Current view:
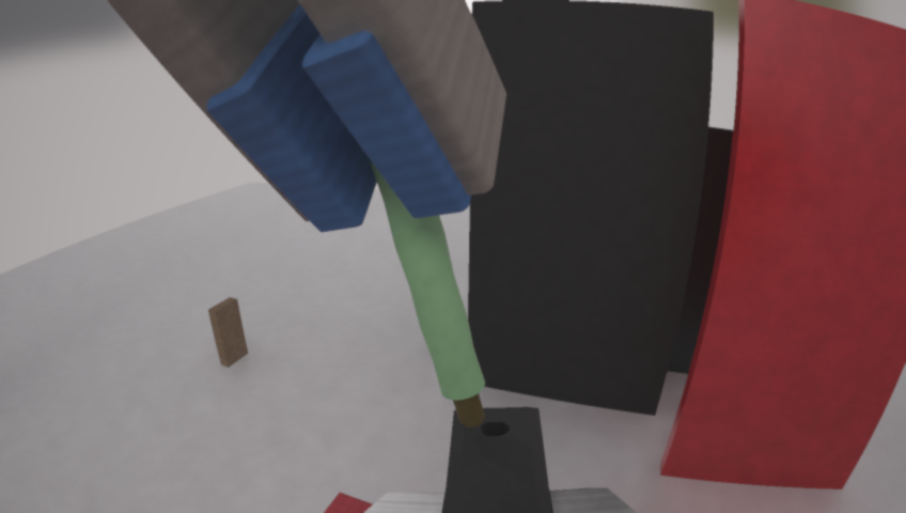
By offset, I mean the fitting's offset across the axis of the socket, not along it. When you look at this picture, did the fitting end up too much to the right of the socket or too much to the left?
left

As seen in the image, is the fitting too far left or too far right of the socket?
Too far left

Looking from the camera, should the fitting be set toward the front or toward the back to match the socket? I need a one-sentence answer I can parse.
It should be set toward the back.

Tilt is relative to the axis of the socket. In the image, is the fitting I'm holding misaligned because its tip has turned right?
Yes

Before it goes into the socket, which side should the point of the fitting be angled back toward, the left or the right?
It should be angled back toward the left.

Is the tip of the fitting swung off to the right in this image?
Yes.

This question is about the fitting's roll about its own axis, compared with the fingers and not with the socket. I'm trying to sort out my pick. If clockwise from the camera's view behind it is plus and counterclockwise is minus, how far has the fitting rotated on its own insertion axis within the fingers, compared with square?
-17°

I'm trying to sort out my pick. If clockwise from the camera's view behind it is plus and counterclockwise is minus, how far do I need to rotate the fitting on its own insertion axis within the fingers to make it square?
17°

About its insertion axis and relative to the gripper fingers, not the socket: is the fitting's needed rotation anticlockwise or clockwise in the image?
clockwise
